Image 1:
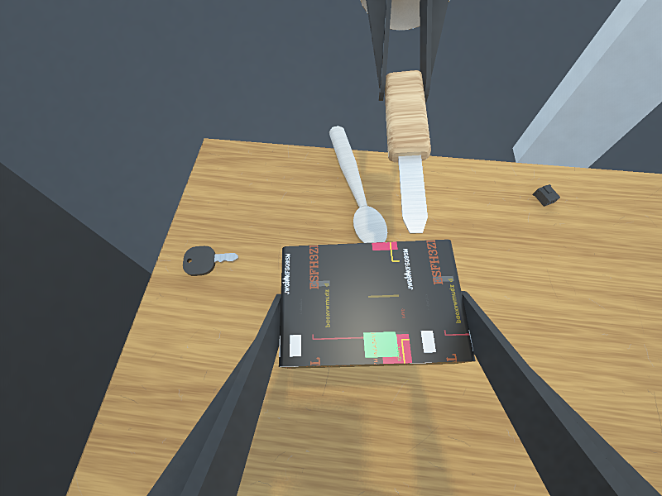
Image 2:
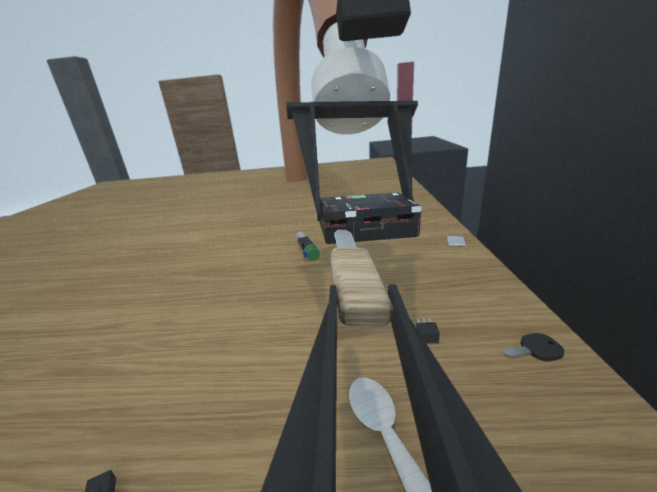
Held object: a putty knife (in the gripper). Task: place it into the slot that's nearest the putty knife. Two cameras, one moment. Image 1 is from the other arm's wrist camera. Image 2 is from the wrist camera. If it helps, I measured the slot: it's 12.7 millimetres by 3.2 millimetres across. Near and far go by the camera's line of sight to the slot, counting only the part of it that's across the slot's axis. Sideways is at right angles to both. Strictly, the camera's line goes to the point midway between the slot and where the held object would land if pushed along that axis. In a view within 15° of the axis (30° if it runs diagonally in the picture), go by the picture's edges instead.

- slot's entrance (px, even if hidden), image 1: (421, 247)
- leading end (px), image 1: (416, 233)
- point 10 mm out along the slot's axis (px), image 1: (418, 228)
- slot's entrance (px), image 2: (339, 222)
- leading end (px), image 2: (341, 230)
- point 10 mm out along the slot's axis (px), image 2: (341, 226)
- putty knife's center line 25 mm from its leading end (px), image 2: (345, 243)
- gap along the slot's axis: 9 mm
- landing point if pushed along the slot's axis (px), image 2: (339, 226)
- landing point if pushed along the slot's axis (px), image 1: (418, 250)
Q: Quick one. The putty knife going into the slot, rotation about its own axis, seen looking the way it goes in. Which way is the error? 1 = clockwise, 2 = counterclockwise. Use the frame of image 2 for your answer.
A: 1
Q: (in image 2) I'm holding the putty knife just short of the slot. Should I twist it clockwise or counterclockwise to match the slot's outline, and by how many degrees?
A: Counterclockwise, 5 degrees.
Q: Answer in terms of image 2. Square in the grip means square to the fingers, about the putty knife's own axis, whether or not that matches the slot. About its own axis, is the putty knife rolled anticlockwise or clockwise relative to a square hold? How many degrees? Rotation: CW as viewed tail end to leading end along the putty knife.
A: 5° clockwise
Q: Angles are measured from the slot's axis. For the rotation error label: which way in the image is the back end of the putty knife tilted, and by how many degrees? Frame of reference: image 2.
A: Left, 3°
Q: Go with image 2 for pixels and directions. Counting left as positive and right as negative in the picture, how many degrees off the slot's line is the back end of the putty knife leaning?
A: 3°
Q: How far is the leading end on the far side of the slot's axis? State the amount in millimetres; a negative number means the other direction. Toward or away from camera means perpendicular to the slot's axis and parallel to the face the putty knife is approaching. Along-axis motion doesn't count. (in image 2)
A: +3
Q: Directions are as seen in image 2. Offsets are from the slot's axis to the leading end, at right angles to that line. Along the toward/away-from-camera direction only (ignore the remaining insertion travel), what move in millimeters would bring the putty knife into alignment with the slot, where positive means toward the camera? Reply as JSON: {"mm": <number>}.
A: {"mm": 3}
